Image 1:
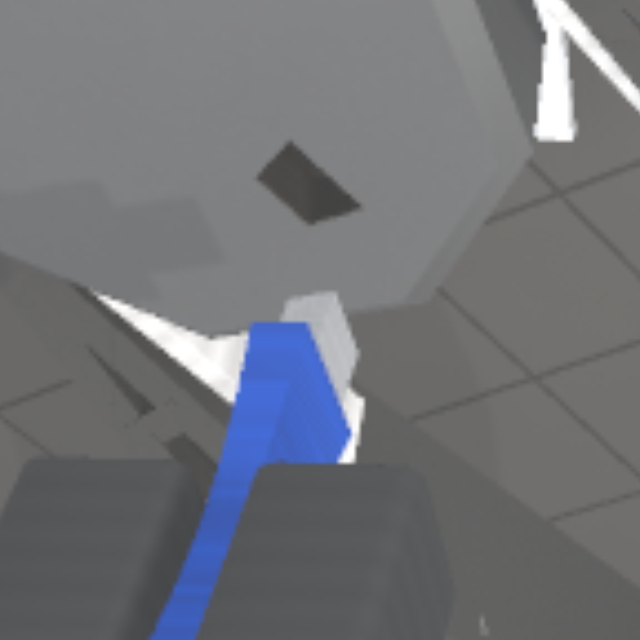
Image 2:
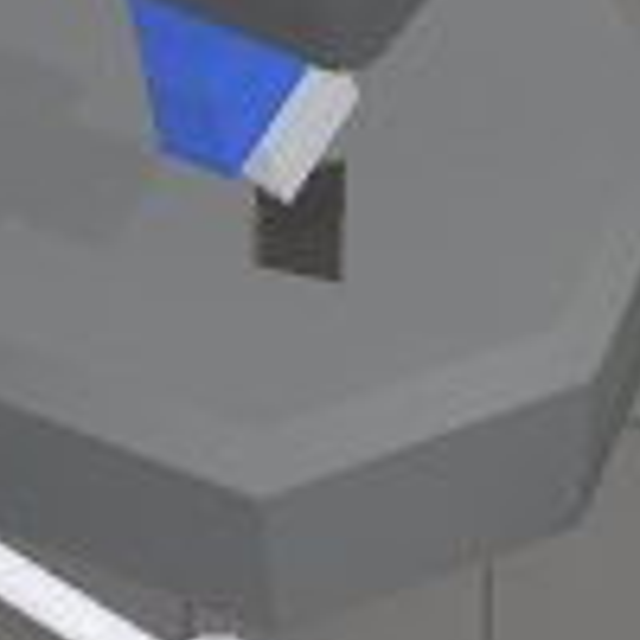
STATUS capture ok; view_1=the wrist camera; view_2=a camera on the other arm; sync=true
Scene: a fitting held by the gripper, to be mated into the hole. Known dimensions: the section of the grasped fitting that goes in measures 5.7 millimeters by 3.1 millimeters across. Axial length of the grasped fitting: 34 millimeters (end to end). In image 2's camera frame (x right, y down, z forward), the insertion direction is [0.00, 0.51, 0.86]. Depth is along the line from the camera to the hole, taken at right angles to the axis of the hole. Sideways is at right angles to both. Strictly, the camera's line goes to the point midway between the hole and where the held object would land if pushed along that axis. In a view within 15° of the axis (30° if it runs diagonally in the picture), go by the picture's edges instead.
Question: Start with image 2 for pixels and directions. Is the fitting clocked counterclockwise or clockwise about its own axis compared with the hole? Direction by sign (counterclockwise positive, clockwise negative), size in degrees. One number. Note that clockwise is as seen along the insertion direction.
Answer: -29.1
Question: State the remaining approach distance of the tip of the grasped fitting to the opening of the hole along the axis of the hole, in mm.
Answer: 10.5 mm
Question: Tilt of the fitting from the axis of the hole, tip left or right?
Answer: right
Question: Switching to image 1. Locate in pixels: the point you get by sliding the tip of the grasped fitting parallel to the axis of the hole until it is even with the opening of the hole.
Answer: (343, 218)
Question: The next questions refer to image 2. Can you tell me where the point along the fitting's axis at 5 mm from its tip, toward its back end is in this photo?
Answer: (264, 67)
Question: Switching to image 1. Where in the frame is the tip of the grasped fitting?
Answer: (322, 320)
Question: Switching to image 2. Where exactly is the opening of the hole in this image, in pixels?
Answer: (298, 219)
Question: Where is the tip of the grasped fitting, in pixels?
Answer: (291, 140)
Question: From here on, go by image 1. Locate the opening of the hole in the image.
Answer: (304, 188)
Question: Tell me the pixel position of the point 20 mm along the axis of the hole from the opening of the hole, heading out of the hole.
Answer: (258, 391)
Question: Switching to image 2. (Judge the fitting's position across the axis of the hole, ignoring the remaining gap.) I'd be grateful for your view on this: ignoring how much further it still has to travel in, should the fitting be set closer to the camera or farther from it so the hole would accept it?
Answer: farther
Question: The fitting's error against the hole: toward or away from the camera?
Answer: Toward
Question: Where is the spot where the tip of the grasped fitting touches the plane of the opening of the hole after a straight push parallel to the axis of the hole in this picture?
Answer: (303, 281)
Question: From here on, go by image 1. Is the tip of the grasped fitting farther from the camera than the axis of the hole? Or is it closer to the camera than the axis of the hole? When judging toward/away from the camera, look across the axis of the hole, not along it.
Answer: farther
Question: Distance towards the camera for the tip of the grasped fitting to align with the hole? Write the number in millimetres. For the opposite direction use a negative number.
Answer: +1.8
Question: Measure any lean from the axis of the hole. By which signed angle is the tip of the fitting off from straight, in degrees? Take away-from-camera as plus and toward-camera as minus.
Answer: -7.6°
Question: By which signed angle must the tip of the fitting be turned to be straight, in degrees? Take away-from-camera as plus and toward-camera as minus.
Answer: +7.6°
